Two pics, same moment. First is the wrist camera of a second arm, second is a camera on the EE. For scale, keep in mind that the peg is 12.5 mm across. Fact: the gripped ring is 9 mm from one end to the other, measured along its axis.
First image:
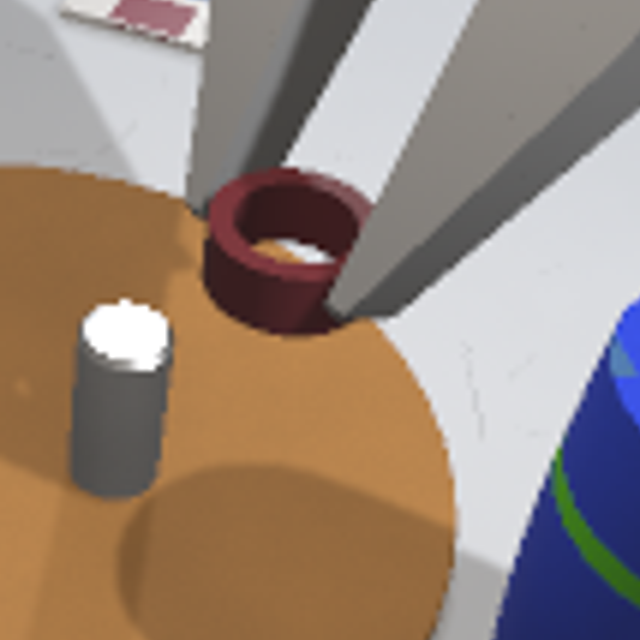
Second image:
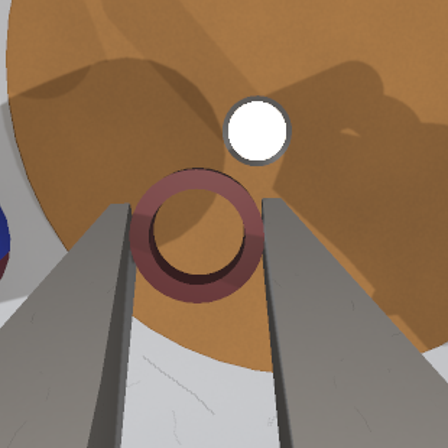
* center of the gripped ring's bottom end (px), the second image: (198, 230)
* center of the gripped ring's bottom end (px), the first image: (286, 281)
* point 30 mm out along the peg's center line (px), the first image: (146, 135)

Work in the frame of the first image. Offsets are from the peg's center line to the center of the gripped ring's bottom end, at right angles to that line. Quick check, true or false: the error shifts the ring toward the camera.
False
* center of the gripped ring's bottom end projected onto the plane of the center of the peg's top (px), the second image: (200, 225)
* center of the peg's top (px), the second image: (257, 131)
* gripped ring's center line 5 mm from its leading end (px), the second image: (197, 234)
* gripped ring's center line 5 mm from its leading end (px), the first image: (291, 250)

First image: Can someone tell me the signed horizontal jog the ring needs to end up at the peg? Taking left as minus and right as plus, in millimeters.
-19.1 mm
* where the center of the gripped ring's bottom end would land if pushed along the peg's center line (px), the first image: (278, 323)
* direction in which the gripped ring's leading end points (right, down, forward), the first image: [-0.07, 0.68, 0.73]
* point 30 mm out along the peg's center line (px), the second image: (263, 128)

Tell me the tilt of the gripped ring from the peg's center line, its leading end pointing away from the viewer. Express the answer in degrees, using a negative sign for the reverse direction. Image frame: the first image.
-1
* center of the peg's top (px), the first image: (126, 330)
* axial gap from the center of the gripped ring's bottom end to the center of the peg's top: 7.1 mm

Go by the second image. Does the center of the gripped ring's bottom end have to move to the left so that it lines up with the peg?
no

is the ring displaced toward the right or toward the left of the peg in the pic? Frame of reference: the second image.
toward the left
